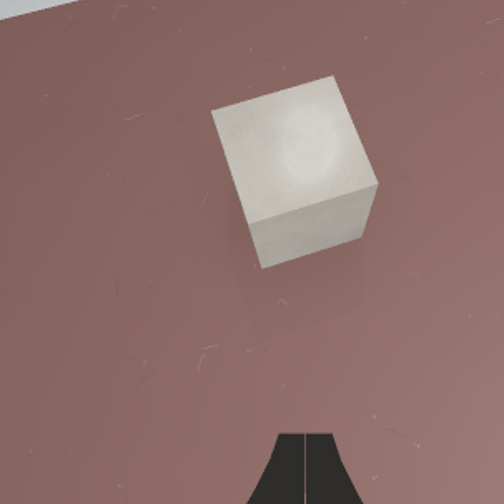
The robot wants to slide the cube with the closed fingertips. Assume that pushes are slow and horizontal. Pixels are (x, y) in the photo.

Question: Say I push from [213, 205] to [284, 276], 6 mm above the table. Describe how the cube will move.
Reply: It slides, and turns counterclockwise by about 20° (seen from above).
